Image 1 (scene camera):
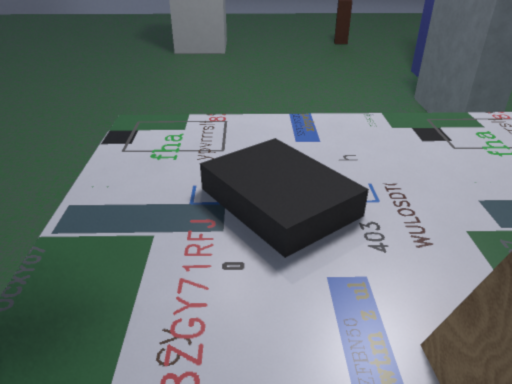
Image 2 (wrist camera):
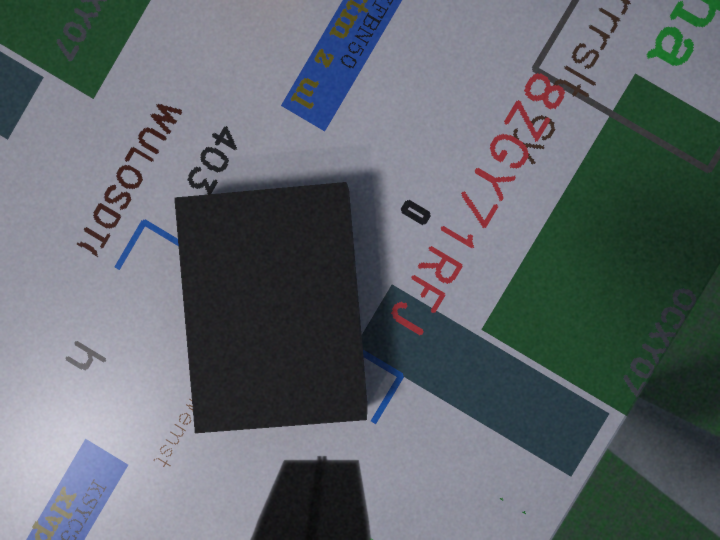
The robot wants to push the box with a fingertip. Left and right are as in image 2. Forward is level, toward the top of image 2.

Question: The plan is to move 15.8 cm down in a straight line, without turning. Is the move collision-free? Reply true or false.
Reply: false
